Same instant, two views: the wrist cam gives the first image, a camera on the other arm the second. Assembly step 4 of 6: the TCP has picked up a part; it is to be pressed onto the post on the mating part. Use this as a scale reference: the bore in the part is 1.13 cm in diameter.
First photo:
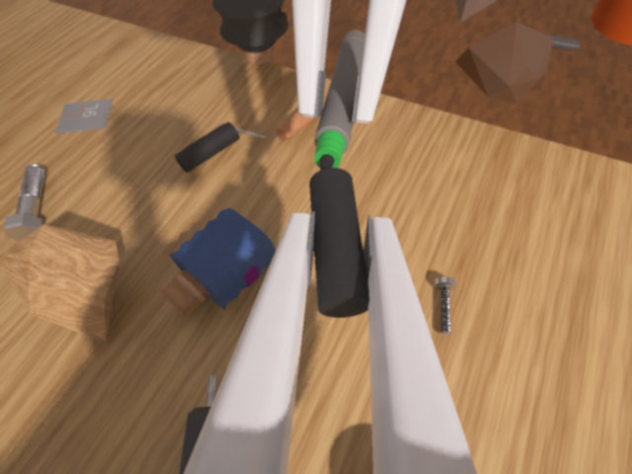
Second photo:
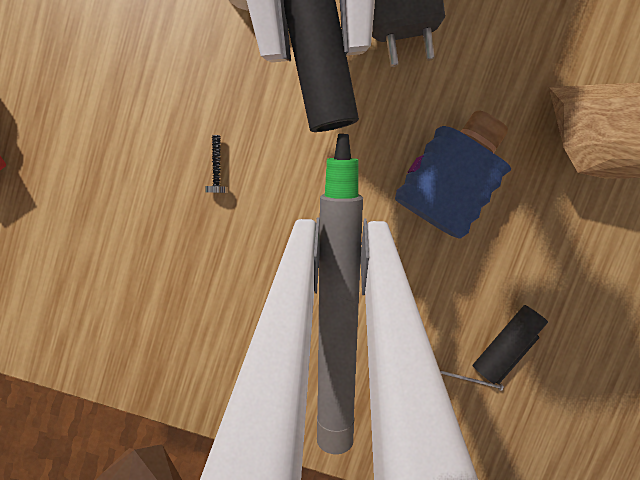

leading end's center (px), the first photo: [330, 181]
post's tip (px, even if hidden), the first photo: [324, 172]
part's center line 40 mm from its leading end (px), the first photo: [342, 288]
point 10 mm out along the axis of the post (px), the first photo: [319, 191]
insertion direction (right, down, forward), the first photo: [0.16, -0.73, 0.67]
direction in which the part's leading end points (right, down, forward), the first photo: [-0.06, -0.84, 0.54]
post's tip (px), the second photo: [343, 133]
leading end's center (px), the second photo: [334, 125]
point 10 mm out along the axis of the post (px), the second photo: [344, 97]
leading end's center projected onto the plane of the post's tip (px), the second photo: [334, 133]
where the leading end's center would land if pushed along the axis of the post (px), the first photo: [331, 177]
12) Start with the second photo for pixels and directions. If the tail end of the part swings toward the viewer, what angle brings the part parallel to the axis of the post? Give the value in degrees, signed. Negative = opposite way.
+10
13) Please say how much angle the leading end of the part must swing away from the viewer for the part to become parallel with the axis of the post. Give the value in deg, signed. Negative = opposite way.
+10
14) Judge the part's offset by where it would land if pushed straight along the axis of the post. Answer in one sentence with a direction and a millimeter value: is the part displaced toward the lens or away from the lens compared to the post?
It is displaced 2 mm away from the lens.
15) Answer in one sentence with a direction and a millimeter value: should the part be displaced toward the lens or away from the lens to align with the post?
It should be displaced 2 mm toward the lens.
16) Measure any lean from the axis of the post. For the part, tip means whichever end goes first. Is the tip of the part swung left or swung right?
It's swung right.
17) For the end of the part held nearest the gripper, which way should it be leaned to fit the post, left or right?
right
